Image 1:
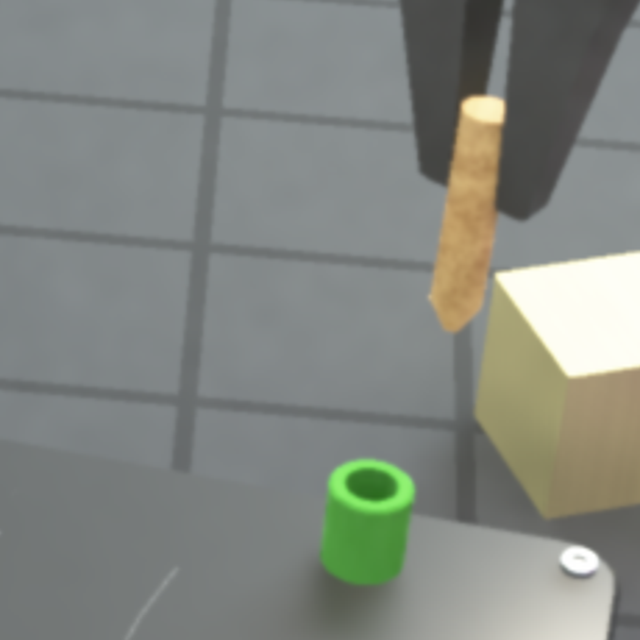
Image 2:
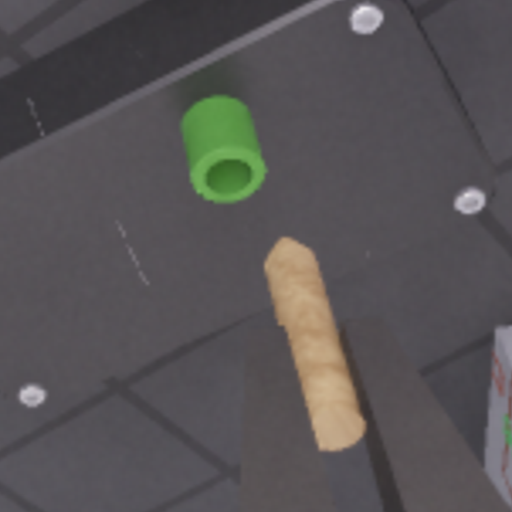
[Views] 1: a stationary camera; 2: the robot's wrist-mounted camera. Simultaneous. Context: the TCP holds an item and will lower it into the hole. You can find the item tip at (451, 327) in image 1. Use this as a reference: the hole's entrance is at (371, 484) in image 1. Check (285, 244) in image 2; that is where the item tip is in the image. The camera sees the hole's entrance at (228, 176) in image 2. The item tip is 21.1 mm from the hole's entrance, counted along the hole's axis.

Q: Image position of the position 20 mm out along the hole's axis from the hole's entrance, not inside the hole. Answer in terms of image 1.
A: (389, 349)

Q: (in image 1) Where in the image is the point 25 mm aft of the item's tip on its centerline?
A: (483, 139)

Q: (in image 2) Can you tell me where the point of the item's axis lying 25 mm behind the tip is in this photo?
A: (327, 401)

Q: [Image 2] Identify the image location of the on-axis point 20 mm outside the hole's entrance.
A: (254, 284)

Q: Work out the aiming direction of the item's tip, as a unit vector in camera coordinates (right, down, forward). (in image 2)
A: [-0.03, -0.54, 0.84]

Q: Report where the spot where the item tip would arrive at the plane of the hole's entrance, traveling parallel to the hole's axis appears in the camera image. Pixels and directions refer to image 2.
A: (254, 132)

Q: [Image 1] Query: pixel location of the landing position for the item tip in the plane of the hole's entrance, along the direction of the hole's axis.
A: (431, 468)

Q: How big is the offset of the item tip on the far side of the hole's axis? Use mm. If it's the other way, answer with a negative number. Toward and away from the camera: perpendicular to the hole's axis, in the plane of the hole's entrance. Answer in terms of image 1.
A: 4.8

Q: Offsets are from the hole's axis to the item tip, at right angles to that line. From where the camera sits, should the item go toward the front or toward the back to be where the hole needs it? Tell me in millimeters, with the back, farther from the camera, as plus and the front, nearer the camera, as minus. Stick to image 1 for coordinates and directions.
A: -4.8 mm

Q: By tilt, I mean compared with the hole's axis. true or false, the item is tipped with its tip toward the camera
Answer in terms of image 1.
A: true

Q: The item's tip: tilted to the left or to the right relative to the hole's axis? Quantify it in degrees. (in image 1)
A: left, 1°

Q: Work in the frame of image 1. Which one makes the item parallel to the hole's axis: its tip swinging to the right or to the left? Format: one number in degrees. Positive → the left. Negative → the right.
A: -1

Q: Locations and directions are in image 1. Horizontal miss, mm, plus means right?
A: 6.8 mm

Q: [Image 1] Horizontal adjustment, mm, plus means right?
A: -6.8 mm
